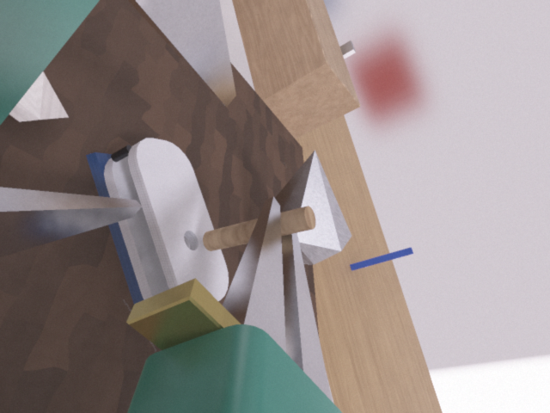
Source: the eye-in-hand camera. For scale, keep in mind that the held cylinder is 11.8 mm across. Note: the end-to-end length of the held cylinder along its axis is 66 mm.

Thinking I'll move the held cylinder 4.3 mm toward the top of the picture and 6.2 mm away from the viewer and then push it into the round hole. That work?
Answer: No. That move goes the wrong way. Swing the held cylinder's back end 6 degrees toward the top of the picture and 8 degrees away from the viewer, pivoting on its tip. Shift the held cylinder 4.3 mm toward the top of the picture and 6.2 mm toward the viewer. Then guide it straight in.
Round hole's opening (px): [191, 240]
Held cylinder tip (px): [210, 241]
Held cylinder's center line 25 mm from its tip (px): [244, 233]
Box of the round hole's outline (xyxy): [184, 230, 198, 250]
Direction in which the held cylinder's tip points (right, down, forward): [-0.84, 0.22, 0.49]
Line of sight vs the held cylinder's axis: 48 degrees
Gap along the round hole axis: 7.4 mm
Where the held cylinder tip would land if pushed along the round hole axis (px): [200, 245]
